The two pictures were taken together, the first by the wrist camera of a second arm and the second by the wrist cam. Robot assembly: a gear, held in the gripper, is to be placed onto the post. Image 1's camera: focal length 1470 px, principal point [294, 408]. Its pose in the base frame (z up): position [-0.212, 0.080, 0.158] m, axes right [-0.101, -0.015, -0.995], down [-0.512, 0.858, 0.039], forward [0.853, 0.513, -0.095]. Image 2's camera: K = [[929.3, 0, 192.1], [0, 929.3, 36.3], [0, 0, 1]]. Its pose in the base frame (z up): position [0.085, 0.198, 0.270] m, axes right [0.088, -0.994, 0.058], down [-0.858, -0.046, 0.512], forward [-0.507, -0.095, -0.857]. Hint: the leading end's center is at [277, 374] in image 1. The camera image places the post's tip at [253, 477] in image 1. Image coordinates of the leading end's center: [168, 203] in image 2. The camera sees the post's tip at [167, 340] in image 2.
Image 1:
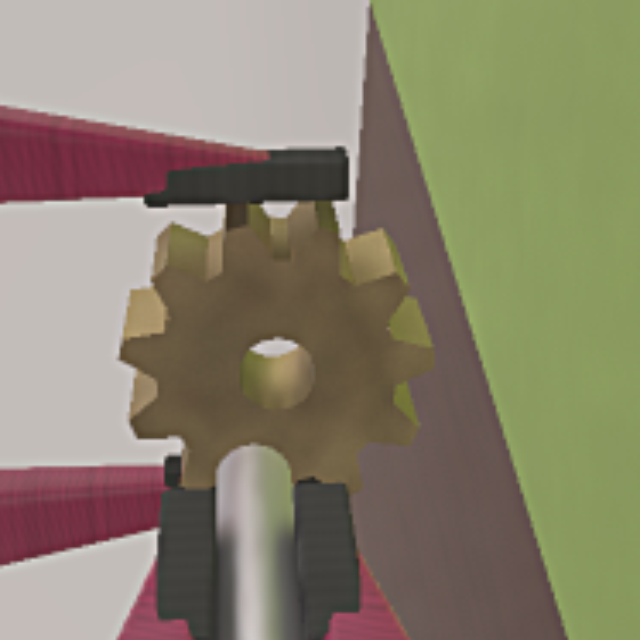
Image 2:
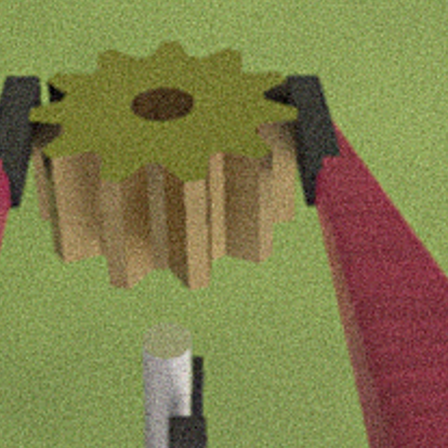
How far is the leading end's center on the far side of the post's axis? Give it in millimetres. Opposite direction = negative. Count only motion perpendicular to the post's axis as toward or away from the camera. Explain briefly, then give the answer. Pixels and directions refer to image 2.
Image 2: leading end at [168, 203], post at [167, 340]
Image 1: leading end at [277, 374], post at [253, 477]
Let g be the gap along the axis, d the offset away from image 2's camera, and s the offset to the right in image 2
s ≈ 0.1 mm
In image 2 it looks 23.8 mm out along the axis: 0.7 g + 0.71 d = 23.8
In image 1 it looks 4.0 mm across the axis (right is positive): 1.0 d - 0.01 s = 4.0
Solving: g = 29.9 mm, d = 4.0 mm
So: 4.0
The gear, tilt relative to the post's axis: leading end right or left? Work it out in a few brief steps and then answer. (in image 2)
Leading end at [168, 203]
20 mm back along its center line: [163, 109]
If it were straight, that would be at [168, 109]
The difference has a component of 5.3 px left
At about 5.8 px/mm, that's 5.3 / 5.8 = 0.9 mm
Its tail end leans asin(0.9 / 20) = 3° that way, so its leading end points right
So: Right
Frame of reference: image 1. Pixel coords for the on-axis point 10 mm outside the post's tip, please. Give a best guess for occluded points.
[252, 440]
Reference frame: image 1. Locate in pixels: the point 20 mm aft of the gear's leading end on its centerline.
[273, 326]
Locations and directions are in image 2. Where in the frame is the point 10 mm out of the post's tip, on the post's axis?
[167, 301]
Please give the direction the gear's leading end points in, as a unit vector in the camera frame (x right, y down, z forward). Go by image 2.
[0.03, 0.89, 0.46]
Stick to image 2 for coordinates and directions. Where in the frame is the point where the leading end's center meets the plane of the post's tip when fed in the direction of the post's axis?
[167, 325]
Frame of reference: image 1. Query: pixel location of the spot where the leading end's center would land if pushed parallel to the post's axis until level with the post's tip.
[285, 475]
